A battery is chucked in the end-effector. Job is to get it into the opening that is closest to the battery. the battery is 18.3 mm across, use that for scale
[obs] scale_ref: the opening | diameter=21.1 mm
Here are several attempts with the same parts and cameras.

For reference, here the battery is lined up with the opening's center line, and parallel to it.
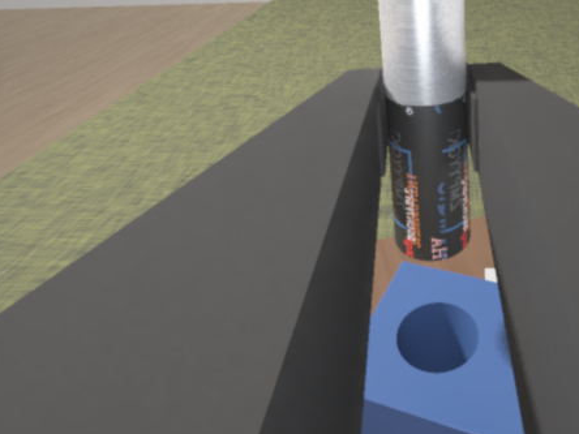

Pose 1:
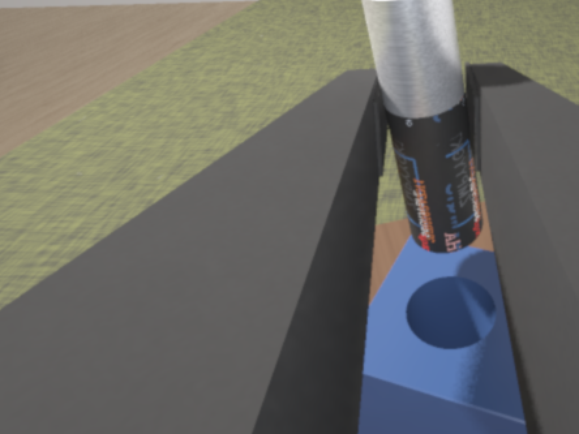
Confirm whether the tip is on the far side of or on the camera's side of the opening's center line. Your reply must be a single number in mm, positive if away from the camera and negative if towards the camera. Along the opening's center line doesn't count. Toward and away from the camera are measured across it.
12

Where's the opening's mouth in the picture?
(450, 309)

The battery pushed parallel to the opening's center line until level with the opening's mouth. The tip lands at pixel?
(448, 271)

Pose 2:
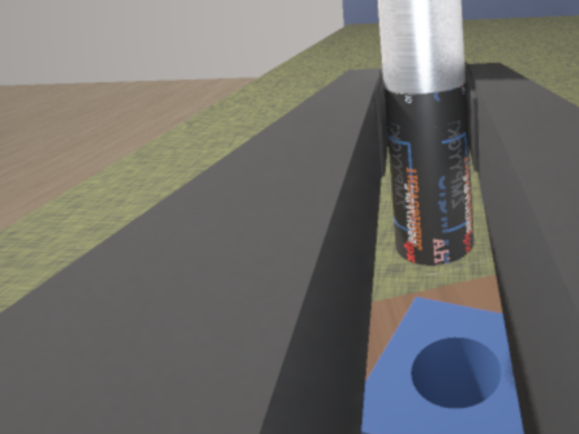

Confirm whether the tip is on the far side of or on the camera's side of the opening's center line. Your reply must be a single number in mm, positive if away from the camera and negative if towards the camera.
2

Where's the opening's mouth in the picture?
(455, 369)

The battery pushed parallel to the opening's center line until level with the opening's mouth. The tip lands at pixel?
(440, 364)

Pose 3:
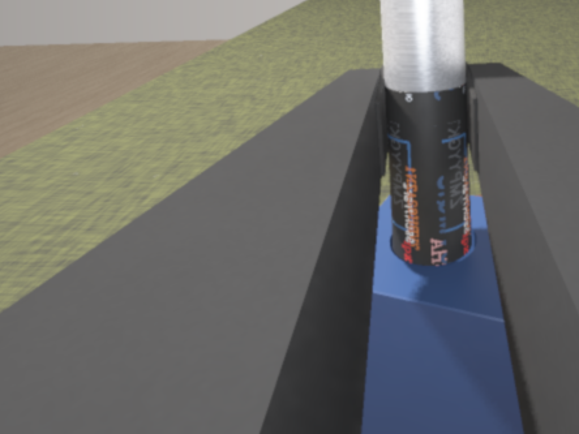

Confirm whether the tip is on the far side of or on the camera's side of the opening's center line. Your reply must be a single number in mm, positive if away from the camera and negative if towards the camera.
-5

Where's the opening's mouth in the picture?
(433, 238)

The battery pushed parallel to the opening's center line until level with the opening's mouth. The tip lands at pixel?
(432, 252)

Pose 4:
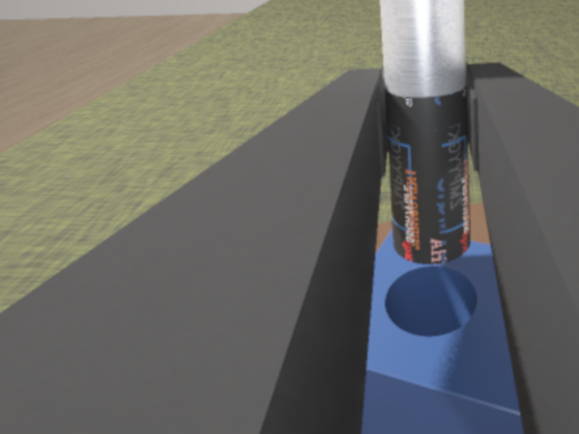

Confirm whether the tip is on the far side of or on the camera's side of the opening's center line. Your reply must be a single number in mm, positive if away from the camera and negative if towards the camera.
6

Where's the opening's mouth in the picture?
(430, 298)

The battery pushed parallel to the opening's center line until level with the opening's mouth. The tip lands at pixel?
(433, 280)

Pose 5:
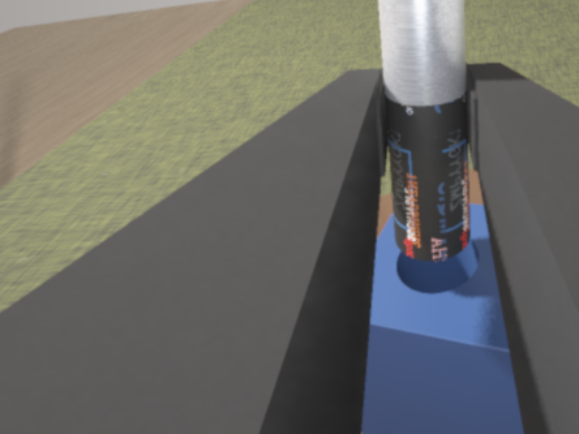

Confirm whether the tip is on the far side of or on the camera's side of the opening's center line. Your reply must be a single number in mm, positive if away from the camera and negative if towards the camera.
-3

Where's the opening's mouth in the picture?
(437, 259)

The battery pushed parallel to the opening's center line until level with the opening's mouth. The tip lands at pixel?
(438, 267)

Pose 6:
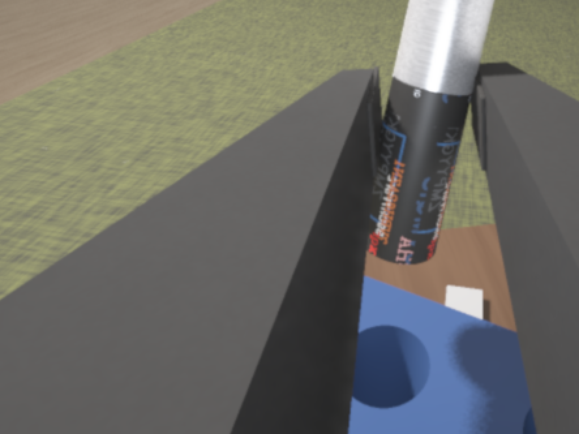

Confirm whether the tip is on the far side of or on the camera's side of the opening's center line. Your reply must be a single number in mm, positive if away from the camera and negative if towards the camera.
6

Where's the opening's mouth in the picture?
(384, 363)

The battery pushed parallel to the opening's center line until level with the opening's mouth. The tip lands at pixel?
(389, 340)

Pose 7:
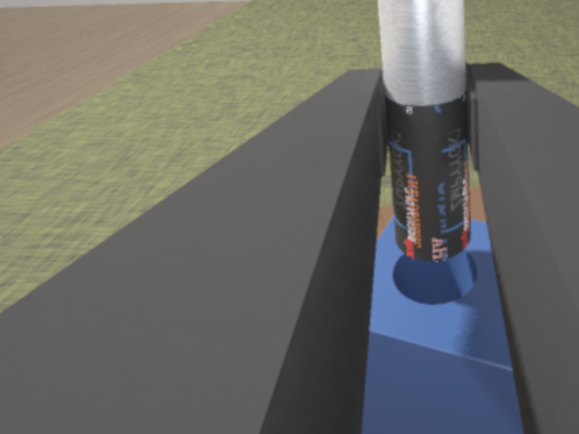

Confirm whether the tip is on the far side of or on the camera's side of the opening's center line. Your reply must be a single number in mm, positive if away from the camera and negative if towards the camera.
-1

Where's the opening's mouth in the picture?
(434, 271)

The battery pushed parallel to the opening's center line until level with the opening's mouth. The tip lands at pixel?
(435, 274)
